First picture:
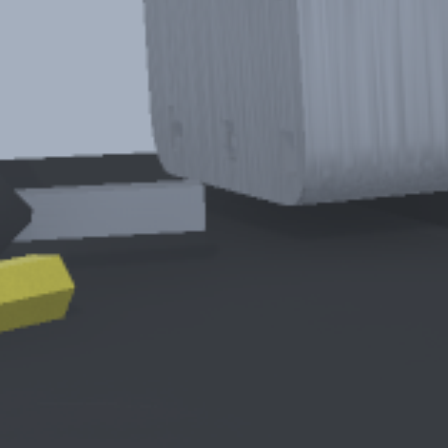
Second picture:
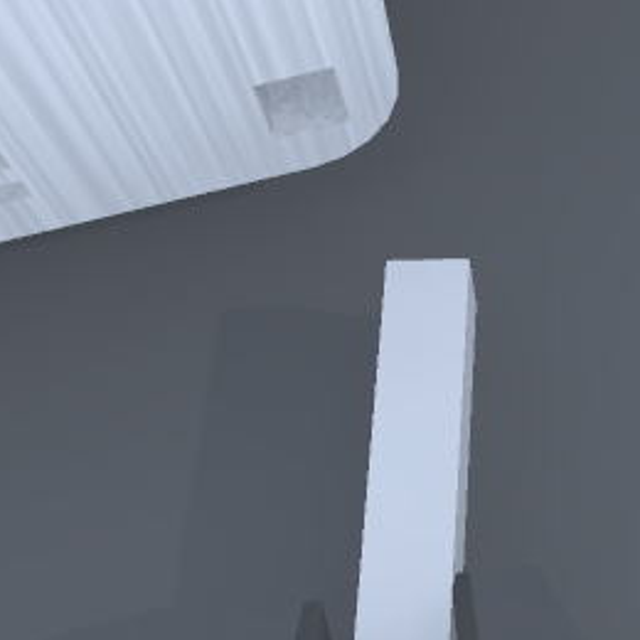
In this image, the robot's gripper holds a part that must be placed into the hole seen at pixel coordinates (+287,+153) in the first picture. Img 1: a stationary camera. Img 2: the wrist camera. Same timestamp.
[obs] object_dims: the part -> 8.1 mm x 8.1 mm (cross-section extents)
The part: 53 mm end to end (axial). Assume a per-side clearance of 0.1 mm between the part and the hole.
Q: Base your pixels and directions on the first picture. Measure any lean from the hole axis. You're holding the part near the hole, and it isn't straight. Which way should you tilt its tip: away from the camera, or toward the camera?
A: away
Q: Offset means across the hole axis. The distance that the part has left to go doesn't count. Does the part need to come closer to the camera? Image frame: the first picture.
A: No.
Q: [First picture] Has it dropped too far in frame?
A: Yes
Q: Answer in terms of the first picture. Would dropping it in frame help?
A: No
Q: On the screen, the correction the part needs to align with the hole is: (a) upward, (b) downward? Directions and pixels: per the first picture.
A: (a) upward
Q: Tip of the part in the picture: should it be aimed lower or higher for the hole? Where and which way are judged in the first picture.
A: higher
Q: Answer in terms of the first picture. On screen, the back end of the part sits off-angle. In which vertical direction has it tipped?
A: Up
